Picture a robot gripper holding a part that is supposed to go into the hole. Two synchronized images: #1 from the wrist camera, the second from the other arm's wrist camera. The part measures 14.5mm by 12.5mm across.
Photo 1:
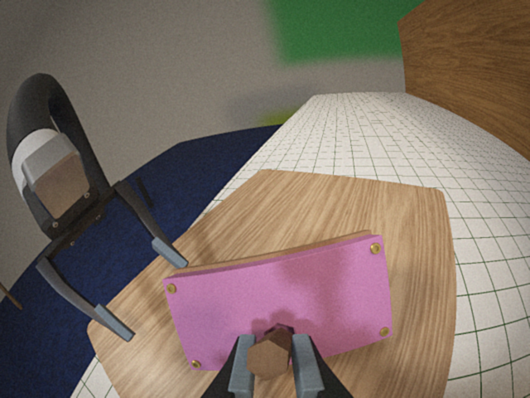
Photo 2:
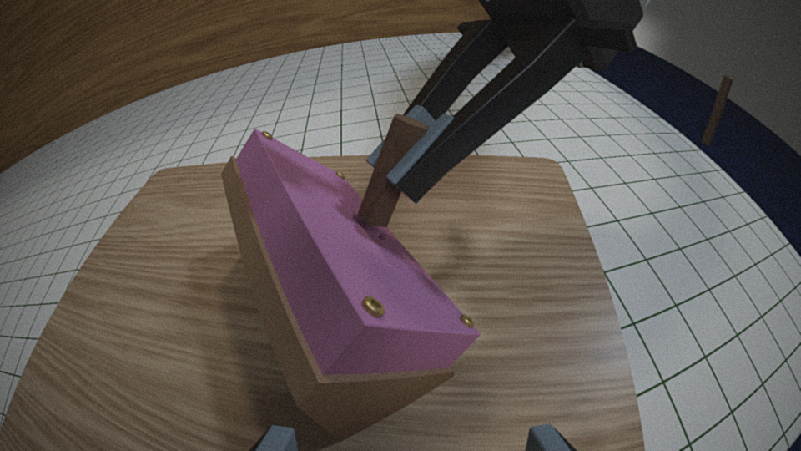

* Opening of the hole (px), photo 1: [281, 337]
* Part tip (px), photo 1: [280, 340]
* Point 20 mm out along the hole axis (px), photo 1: [280, 359]
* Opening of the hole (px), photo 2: [368, 226]
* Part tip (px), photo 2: [374, 217]
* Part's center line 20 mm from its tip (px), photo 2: [391, 173]
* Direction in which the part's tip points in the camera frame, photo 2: [-0.35, 0.82, 0.46]
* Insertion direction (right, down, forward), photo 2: [-0.61, 0.77, 0.19]
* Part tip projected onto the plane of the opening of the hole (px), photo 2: [367, 225]
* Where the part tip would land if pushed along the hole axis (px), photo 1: [280, 336]
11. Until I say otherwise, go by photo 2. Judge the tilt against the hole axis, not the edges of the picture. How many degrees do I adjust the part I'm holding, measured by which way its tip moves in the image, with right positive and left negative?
-14°
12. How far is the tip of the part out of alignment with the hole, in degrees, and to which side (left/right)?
14 degrees, right
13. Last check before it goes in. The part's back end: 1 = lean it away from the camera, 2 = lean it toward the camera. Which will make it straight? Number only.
1
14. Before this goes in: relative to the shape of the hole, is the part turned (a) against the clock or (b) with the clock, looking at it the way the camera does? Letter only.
b
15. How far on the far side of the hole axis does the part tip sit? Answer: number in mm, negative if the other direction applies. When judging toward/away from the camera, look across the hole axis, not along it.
-0.4
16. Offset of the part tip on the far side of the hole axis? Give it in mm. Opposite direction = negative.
-0.4
